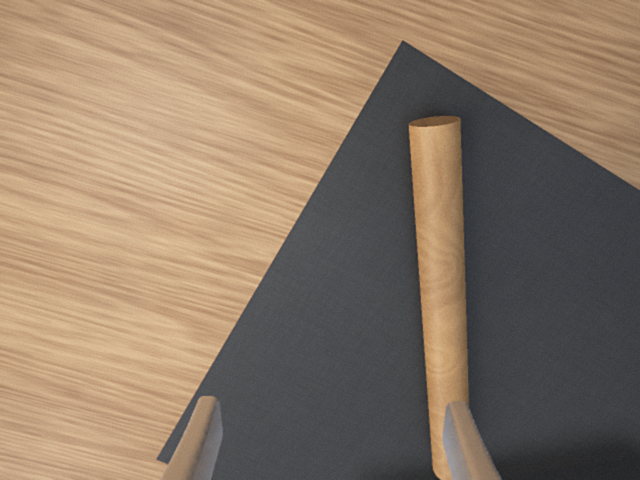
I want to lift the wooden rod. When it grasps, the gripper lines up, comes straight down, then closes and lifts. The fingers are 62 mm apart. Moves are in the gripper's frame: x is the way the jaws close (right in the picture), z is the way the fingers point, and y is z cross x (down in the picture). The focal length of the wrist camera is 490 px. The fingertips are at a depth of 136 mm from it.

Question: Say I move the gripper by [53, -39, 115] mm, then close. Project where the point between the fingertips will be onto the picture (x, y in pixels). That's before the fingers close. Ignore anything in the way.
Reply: [449, 174]

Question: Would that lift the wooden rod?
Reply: Yes.
